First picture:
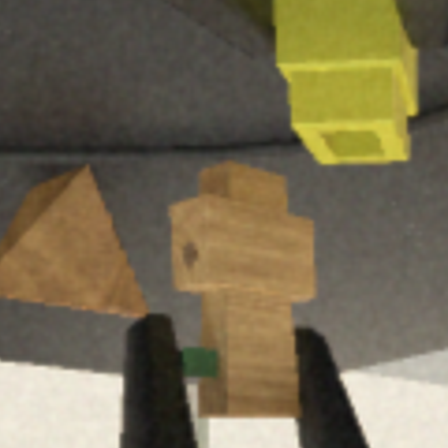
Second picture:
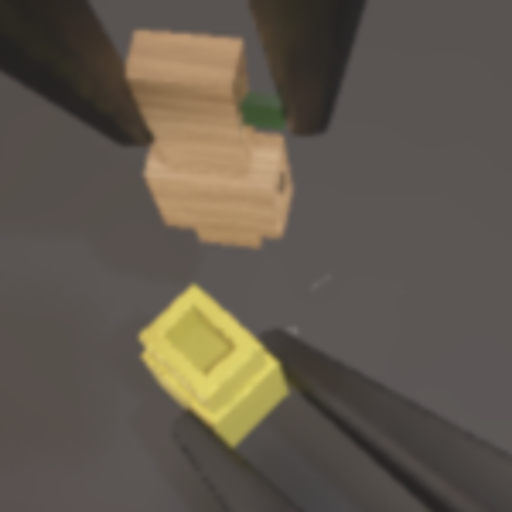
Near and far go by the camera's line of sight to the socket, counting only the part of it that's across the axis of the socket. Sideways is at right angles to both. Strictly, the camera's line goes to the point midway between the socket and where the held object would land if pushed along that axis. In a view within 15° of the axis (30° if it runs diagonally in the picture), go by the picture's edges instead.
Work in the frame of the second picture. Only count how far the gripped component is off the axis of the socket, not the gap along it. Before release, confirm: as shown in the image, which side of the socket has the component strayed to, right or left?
Right

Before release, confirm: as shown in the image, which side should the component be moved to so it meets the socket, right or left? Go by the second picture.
Left

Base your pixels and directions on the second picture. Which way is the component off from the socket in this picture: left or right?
right

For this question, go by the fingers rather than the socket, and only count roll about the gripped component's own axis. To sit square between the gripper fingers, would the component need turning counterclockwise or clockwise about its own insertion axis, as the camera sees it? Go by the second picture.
Counterclockwise

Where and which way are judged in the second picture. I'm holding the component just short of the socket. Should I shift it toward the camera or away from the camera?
I should shift it toward the camera.

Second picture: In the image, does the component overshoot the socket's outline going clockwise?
No.

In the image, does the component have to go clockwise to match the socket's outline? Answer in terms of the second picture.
Yes.

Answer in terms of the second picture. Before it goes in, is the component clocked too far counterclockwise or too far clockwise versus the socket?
counterclockwise
